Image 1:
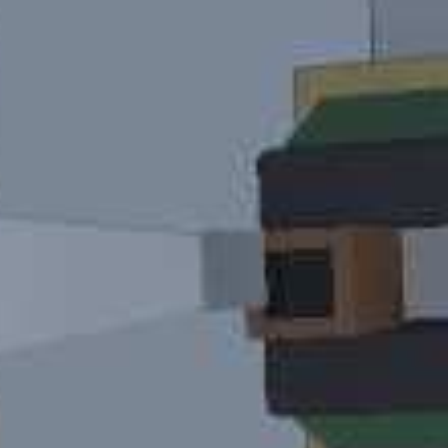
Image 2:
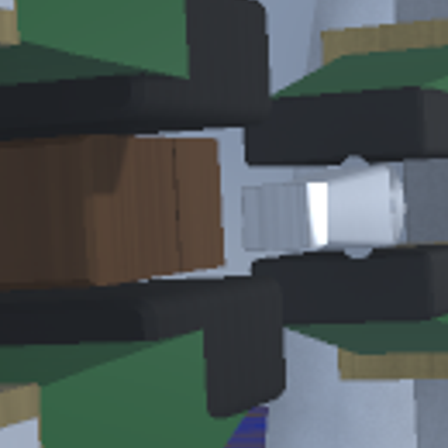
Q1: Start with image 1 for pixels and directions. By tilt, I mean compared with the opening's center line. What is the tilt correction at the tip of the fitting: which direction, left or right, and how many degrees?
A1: Left, 7°
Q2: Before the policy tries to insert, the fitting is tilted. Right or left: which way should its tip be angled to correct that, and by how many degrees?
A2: Left, 7 degrees
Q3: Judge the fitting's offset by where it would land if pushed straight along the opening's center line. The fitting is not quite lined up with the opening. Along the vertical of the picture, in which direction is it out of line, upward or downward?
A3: Upward
